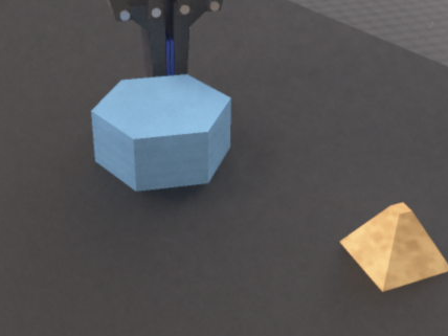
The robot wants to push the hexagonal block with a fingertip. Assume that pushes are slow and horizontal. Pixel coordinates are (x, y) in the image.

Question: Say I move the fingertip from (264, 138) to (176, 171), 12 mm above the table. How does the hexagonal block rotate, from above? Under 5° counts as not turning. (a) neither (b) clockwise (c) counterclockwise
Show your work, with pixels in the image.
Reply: In the image, it goes mostly left.
The center of mass is at (163, 129).
The push's line passes below the center of mass.
Pushing left, below the center of mass, turns it clockwise.
Answer: b
